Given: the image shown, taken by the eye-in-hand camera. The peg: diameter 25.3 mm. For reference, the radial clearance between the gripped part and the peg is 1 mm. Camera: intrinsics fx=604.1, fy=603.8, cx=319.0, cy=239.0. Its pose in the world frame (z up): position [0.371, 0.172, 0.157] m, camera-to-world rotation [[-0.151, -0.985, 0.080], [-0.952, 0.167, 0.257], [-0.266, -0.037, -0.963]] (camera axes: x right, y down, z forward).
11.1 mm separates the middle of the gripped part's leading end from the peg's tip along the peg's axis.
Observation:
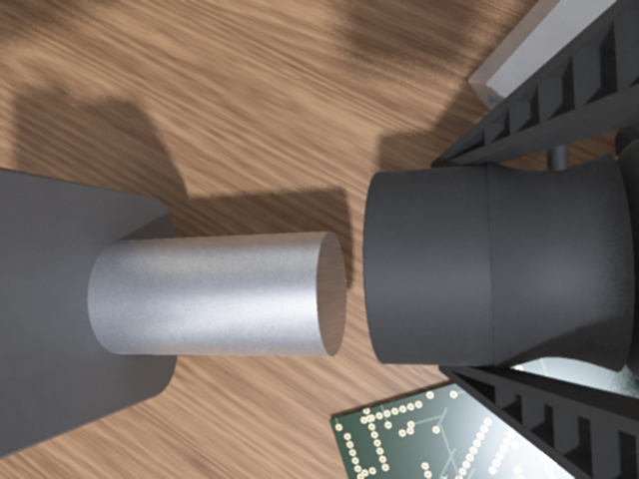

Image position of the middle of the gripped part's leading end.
[381, 267]
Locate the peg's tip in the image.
[332, 293]
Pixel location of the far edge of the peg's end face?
[346, 291]
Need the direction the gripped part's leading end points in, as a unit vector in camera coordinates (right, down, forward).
[-0.96, 0.04, 0.27]
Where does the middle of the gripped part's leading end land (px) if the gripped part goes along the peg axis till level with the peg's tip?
[324, 268]
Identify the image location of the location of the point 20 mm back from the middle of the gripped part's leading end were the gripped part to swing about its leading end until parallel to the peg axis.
[491, 264]
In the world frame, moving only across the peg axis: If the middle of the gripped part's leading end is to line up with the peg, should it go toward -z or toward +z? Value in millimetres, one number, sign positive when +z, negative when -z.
-6
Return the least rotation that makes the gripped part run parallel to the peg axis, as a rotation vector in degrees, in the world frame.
[0, 0, 0]
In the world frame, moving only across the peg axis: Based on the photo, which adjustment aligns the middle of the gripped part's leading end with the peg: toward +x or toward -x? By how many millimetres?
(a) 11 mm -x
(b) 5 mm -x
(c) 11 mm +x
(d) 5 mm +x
b
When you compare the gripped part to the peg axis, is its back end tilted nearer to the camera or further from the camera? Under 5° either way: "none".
none
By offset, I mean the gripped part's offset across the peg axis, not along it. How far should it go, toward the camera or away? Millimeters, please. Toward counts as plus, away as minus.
-6 mm
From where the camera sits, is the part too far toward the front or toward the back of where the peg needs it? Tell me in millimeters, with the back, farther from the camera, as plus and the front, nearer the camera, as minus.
-6 mm
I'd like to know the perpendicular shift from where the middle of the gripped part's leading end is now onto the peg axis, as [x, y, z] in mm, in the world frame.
[-5.0, 0.6, -5.8]
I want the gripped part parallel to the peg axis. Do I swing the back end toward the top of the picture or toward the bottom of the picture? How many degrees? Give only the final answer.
0.3° up
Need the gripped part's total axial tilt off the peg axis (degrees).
0.3
